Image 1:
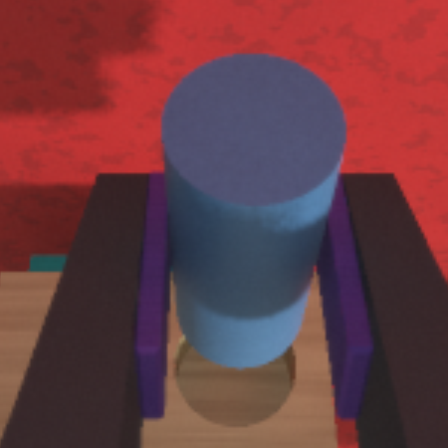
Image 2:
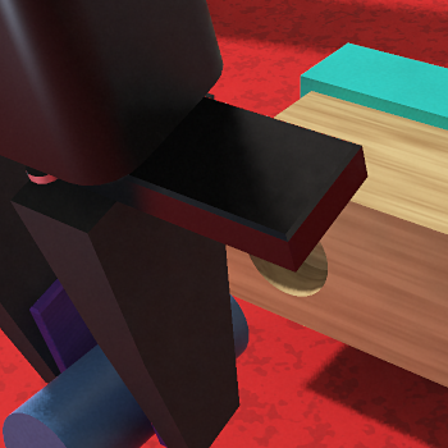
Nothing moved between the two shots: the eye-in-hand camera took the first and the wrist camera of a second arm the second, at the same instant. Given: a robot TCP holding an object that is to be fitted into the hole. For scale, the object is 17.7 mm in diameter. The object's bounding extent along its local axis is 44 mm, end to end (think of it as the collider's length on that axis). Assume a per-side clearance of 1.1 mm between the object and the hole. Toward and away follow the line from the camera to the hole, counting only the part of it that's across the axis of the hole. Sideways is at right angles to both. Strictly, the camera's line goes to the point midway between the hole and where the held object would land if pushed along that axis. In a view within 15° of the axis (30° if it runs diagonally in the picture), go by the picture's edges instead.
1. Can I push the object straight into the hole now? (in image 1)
Yes. It's lined up and straight, so guide it straight in.
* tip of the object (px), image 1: x=239, y=305
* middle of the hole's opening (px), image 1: x=235, y=364
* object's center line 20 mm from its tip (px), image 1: x=244, y=239
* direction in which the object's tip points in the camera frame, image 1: [0.00, 0.58, 0.82]
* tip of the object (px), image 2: x=210, y=316
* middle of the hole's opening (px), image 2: x=285, y=252
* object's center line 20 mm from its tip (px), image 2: x=139, y=377
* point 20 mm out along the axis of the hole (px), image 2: x=225, y=303
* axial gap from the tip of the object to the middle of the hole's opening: 24.6 mm
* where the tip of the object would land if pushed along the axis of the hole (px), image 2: x=285, y=252
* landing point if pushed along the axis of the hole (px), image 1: x=235, y=364
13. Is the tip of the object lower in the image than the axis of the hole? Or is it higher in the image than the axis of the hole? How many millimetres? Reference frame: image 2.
0.0 mm
